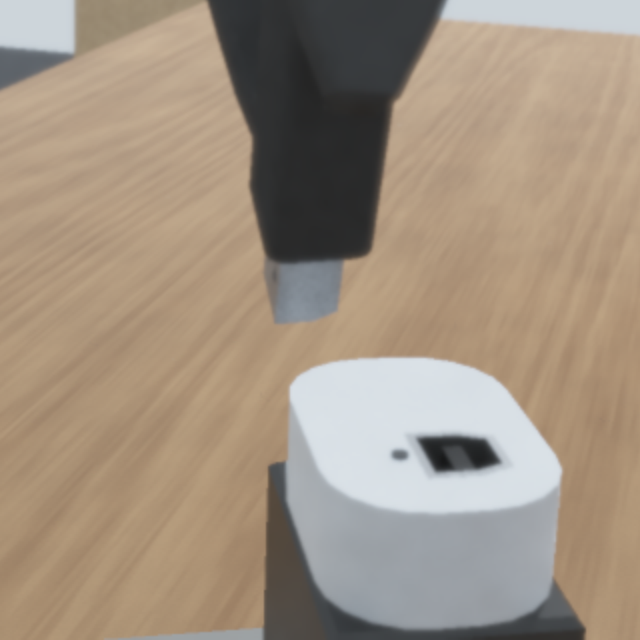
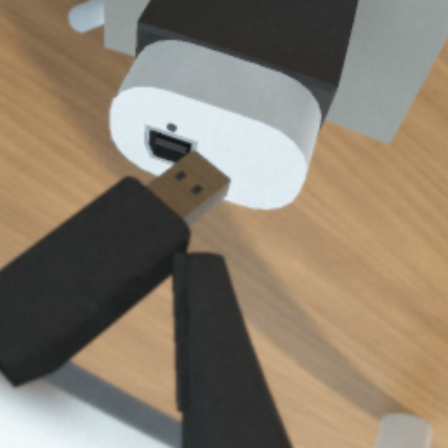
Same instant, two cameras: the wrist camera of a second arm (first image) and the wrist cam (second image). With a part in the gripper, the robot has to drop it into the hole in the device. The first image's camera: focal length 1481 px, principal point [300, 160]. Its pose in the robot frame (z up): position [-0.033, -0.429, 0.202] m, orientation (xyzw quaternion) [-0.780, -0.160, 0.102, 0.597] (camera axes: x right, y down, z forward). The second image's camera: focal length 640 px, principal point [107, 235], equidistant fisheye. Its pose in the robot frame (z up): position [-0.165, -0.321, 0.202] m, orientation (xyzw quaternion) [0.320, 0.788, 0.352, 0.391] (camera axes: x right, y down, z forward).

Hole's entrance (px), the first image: [459, 453]
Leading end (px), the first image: [300, 297]
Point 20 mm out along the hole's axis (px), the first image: [471, 282]
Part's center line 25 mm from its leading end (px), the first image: [319, 125]
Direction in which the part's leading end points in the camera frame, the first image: [-0.07, 0.76, 0.65]
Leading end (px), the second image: [210, 177]
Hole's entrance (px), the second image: [169, 148]
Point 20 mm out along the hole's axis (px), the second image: [131, 230]
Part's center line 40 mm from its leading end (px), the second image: [13, 332]
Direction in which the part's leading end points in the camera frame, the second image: [0.74, -0.57, 0.35]
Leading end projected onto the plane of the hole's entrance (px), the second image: [235, 113]
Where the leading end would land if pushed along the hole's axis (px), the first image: [296, 416]
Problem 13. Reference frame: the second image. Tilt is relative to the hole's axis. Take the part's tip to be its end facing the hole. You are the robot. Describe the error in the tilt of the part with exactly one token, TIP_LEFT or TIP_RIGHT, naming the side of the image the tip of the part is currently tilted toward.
TIP_RIGHT
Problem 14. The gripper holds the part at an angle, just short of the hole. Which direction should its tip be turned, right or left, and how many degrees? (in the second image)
Left, 25 degrees
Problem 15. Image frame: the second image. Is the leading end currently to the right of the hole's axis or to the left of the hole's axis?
Right
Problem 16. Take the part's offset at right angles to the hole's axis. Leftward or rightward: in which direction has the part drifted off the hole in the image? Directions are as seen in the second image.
Rightward
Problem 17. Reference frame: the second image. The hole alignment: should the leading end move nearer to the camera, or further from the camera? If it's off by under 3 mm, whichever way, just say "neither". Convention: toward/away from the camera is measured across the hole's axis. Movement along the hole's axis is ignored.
Further
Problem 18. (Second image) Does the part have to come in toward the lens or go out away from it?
out
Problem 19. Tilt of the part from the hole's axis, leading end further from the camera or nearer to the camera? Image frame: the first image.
Further
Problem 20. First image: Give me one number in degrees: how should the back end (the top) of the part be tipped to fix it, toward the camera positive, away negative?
-25°
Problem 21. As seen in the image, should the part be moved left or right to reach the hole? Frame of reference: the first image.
Right
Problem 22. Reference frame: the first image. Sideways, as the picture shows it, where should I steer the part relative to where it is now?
Further right
